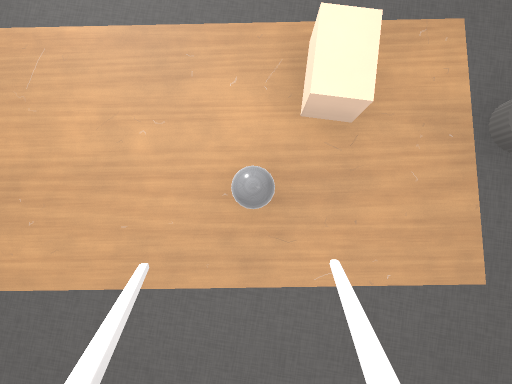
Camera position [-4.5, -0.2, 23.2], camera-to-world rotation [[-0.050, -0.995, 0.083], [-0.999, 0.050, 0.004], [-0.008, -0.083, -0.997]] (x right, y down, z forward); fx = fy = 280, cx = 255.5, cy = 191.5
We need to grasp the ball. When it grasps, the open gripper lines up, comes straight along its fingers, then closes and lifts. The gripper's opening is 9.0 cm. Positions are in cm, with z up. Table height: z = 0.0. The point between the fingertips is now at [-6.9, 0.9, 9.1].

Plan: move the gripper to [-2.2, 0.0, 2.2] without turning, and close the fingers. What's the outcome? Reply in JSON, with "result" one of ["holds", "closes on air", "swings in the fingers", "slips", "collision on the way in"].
{"result": "holds"}
